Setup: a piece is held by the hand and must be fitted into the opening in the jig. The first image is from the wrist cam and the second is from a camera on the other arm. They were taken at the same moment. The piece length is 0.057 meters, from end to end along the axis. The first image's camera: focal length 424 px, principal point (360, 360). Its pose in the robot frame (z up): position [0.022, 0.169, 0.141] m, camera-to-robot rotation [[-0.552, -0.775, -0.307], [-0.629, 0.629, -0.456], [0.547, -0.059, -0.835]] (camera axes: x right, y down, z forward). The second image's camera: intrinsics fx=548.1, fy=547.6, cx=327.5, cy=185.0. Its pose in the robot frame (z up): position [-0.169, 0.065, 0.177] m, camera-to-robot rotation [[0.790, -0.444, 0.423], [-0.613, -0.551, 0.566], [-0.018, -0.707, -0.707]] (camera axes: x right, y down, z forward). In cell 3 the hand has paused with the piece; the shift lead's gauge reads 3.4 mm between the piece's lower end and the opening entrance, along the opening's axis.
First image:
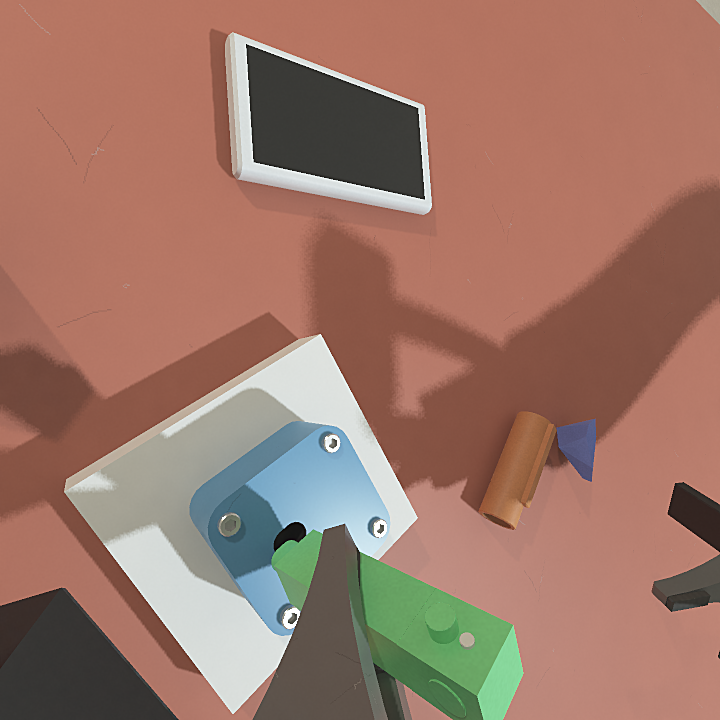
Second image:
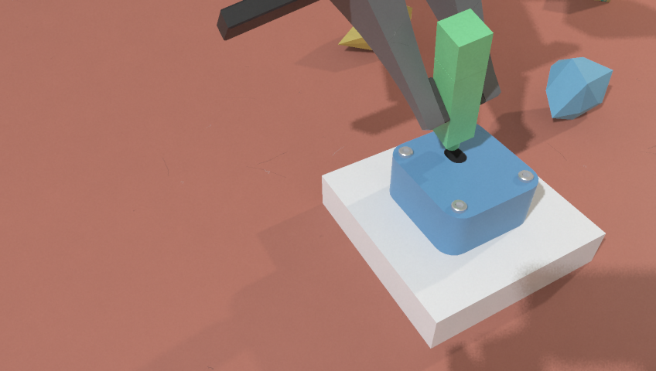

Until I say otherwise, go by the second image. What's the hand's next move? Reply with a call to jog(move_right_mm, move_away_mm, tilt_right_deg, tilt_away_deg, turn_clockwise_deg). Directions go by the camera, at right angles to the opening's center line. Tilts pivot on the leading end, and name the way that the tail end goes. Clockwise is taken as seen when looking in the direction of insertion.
jog(2.8, -2.6, 2, 14, -5)
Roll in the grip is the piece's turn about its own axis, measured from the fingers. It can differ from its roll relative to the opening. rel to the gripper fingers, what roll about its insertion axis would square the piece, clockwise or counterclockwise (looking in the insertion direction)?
counterclockwise
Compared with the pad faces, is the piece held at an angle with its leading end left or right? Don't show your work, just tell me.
right
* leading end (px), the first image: (284, 554)
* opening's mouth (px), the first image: (290, 539)
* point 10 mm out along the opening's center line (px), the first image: (307, 551)
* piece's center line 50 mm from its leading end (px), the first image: (464, 661)
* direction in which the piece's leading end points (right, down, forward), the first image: [-0.72, -0.03, 0.70]
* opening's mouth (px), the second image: (455, 154)
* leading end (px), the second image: (450, 142)
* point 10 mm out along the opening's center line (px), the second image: (459, 134)
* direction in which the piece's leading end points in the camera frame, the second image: [0.11, 0.53, 0.84]
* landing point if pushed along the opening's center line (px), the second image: (448, 149)
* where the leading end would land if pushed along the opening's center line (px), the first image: (278, 550)
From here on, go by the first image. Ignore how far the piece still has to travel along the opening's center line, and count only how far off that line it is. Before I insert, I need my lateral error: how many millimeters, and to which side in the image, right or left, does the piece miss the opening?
3.1 mm, left
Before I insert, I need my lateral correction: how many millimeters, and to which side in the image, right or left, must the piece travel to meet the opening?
3.1 mm, right
